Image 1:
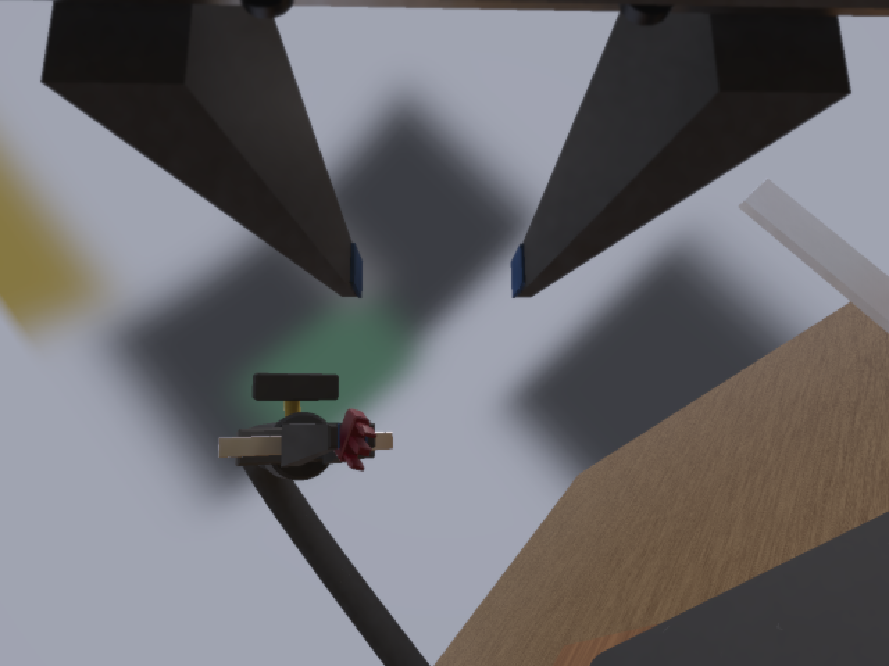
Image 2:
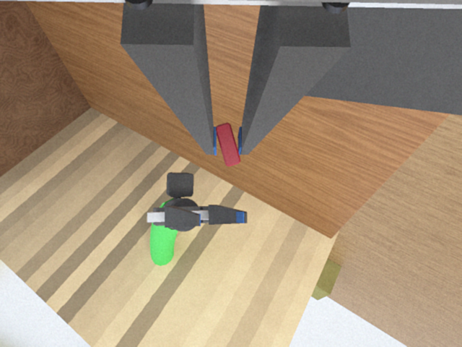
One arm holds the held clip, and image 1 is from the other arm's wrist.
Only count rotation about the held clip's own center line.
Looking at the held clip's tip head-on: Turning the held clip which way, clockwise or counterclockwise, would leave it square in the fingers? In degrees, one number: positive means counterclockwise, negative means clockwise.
16
